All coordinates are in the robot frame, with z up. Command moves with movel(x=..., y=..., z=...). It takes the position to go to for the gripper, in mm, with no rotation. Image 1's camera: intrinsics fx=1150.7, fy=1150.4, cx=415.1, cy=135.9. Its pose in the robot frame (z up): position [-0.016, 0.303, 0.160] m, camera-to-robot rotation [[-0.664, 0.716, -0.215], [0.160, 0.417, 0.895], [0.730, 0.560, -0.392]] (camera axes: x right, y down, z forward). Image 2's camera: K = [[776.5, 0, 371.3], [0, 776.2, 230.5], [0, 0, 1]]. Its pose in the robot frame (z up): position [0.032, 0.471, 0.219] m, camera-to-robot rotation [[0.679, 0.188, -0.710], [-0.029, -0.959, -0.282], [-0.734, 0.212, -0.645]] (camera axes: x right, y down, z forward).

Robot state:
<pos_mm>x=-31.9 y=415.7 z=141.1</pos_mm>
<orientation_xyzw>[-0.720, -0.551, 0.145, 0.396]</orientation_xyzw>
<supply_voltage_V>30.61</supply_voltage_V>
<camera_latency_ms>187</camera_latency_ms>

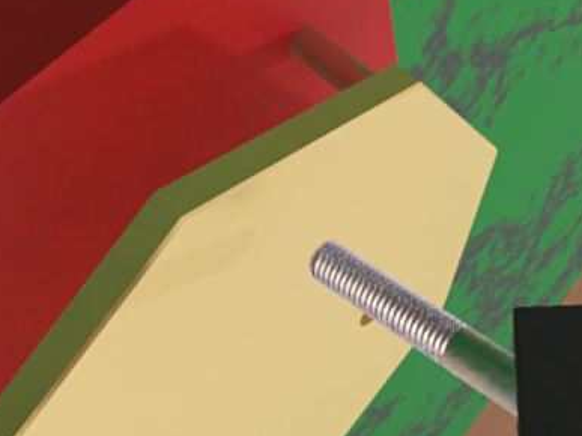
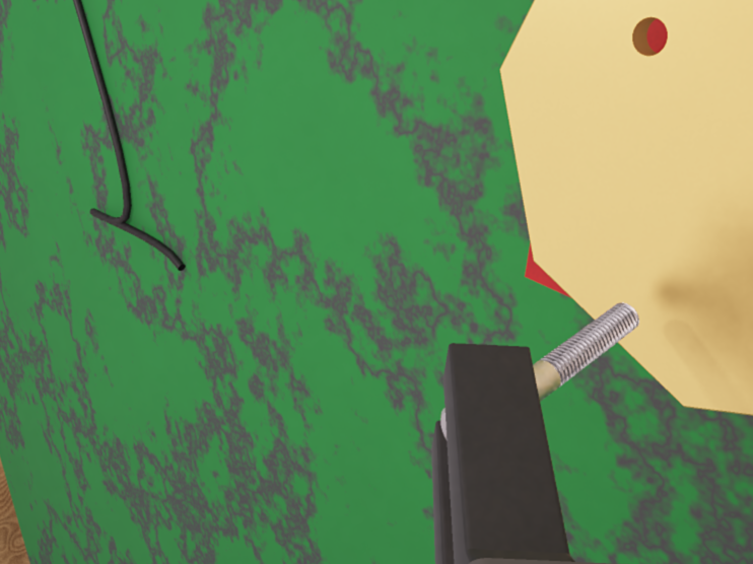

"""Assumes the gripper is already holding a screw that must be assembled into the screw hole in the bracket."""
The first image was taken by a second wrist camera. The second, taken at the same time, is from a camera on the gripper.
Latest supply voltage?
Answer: 30.61 V
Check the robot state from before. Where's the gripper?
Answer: x=-31.9 y=415.7 z=141.1
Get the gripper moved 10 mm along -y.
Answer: movel(x=-31.9, y=405.7, z=141.1)
